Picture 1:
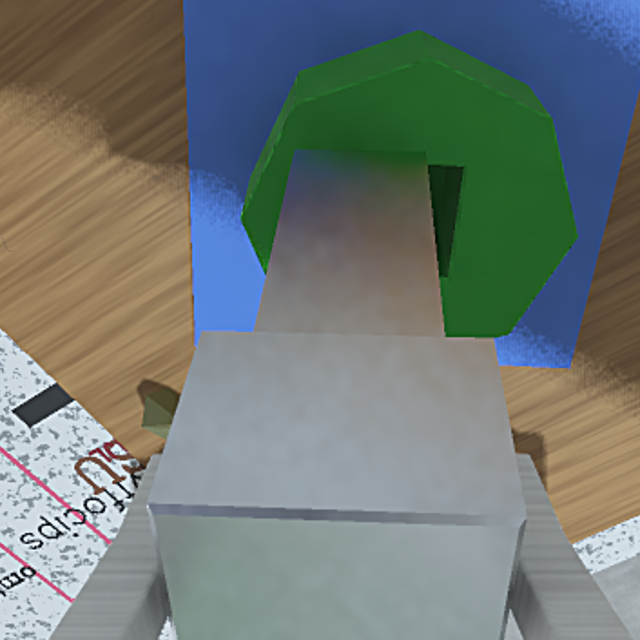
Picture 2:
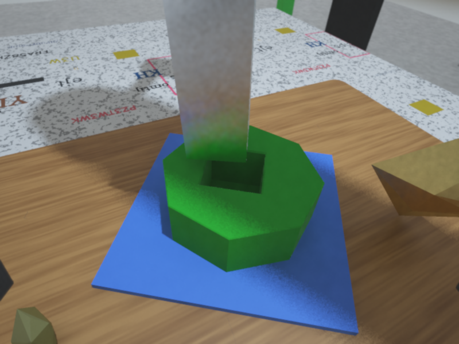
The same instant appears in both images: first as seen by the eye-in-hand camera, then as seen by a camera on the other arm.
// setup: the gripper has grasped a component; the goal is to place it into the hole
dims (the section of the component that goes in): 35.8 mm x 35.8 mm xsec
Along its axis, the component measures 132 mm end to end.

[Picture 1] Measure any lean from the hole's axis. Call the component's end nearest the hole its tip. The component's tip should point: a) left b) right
a
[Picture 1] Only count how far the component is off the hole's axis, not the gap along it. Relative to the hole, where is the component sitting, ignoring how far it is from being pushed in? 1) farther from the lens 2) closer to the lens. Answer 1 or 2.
2
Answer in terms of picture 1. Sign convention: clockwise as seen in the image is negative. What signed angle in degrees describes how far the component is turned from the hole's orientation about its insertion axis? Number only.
4
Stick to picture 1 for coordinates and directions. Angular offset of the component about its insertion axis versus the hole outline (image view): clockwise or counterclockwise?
counterclockwise
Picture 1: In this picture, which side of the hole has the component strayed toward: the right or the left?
It has strayed toward the left.
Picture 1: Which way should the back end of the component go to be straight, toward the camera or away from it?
Toward the camera, by 3°.
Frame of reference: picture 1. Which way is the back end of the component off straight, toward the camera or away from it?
Away from the camera, by 3°.
